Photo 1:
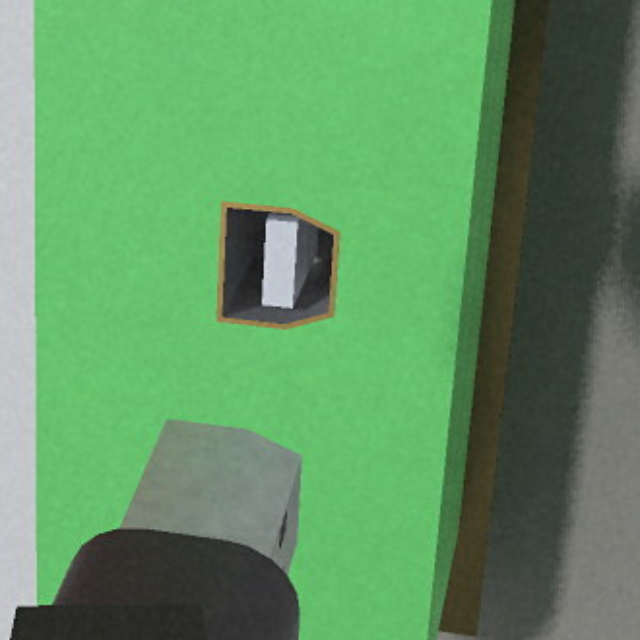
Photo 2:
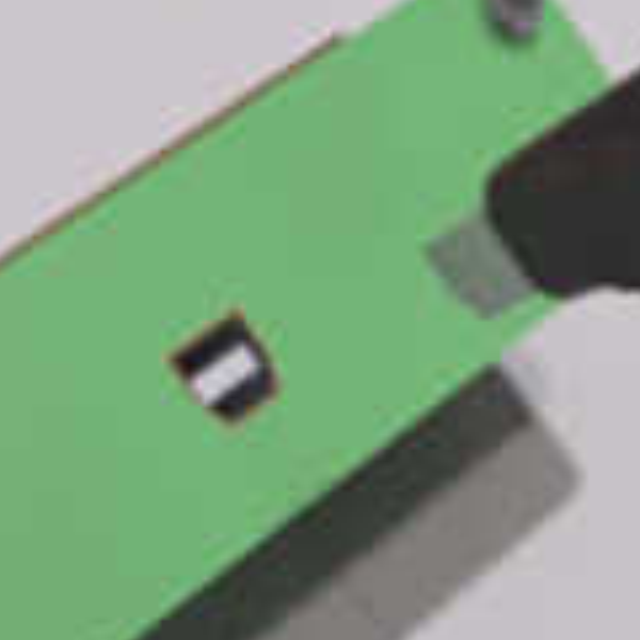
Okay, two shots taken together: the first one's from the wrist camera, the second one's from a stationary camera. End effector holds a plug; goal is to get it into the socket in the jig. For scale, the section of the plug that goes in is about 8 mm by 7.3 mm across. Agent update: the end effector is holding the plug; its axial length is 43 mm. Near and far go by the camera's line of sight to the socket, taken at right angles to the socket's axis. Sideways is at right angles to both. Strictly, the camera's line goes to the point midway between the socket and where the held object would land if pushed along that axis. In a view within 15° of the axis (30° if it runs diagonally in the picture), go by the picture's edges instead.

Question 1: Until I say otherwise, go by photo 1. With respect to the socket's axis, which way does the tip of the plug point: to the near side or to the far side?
near side
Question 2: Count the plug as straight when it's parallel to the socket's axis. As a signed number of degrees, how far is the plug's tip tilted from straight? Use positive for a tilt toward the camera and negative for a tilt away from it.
+6°
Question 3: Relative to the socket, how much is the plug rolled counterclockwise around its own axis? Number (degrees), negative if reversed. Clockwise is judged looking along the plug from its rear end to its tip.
0
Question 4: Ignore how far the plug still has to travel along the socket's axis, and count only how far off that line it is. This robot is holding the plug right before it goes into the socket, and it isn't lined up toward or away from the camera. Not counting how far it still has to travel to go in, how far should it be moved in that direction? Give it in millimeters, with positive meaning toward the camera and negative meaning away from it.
-2 mm
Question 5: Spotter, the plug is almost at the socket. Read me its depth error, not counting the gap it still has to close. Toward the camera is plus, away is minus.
+2 mm
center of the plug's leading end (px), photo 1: [233, 487]
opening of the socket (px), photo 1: [277, 268]
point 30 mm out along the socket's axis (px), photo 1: [185, 457]
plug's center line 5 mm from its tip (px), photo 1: [214, 540]
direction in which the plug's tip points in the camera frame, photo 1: [0.26, -0.53, 0.81]
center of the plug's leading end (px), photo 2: [483, 263]
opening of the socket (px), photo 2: [228, 371]
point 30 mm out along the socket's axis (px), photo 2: [409, 253]
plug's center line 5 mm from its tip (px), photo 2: [514, 244]
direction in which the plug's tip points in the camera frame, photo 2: [-0.42, 0.20, 0.89]
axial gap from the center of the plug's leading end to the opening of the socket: 35 mm
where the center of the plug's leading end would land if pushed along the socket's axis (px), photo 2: [264, 400]
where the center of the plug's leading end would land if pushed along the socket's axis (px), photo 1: [331, 256]
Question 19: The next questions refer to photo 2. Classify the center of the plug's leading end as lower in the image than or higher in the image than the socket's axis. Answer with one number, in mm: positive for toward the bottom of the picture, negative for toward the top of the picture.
4
